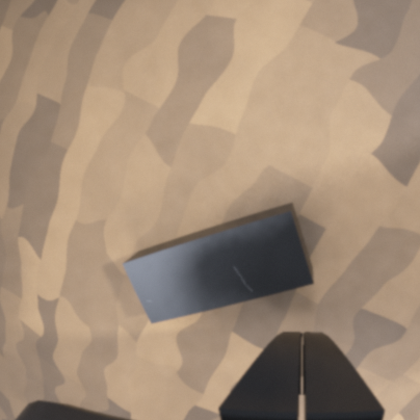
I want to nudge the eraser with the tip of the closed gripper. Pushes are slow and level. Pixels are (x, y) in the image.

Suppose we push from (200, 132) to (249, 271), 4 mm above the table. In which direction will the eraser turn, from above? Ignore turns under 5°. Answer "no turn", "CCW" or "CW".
CW
